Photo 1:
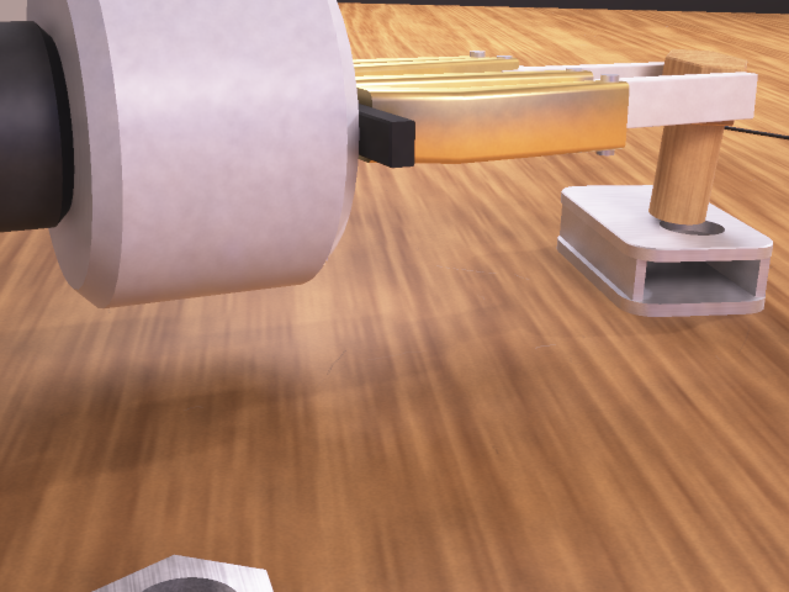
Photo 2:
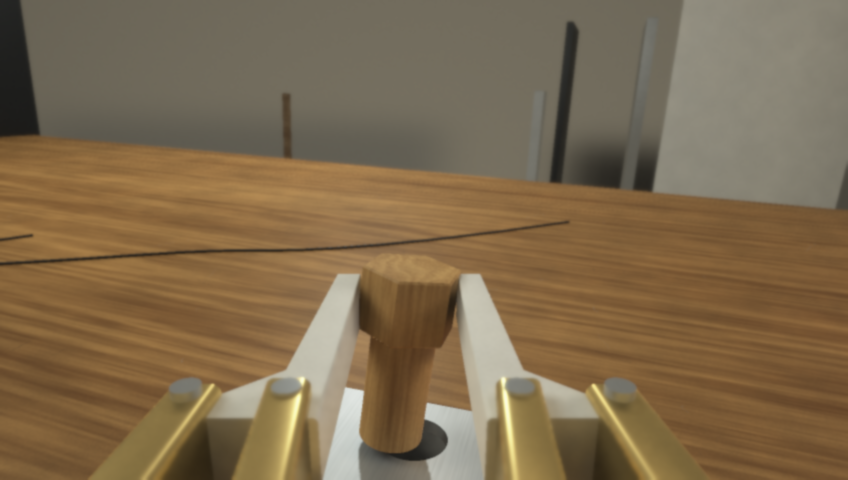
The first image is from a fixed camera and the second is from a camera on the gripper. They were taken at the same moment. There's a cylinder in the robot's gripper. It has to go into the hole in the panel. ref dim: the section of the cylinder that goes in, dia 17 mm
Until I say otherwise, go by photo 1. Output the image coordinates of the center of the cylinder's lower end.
(676, 214)
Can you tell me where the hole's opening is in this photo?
(692, 226)
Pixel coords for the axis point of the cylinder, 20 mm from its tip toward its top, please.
(689, 150)
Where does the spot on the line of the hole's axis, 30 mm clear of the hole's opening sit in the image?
(704, 126)
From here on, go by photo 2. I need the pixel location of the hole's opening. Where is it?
(413, 437)
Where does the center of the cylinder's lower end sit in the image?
(390, 432)
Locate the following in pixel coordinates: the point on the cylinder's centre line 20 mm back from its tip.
(399, 366)
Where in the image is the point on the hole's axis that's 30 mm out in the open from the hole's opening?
(417, 337)
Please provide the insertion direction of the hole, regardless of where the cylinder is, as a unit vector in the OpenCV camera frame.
[-0.04, 0.96, 0.27]
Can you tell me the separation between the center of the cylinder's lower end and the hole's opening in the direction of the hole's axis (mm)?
2.0
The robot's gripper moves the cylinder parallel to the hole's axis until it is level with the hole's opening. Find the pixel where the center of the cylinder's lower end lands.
(390, 439)
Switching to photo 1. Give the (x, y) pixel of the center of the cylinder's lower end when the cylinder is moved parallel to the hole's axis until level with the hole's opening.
(676, 221)
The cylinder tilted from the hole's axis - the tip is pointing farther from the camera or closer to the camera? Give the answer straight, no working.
Farther
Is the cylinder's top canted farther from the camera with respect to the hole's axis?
No
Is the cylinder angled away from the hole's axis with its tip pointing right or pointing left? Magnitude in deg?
4° left
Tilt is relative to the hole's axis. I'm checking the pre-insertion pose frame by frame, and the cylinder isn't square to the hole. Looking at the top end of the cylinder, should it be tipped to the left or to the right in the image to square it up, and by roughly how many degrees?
To the left, about 4°
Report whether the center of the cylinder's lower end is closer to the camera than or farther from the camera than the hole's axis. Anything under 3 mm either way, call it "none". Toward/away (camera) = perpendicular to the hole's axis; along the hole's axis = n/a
Farther
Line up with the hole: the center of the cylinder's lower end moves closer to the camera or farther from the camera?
Closer
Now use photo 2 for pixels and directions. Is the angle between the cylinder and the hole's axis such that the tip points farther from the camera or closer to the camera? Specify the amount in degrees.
1° closer
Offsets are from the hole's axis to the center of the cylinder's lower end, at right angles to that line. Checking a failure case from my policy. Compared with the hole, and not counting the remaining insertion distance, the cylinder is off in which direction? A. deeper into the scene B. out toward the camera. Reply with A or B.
B
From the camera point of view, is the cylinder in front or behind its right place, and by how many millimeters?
In front, 1.0 mm
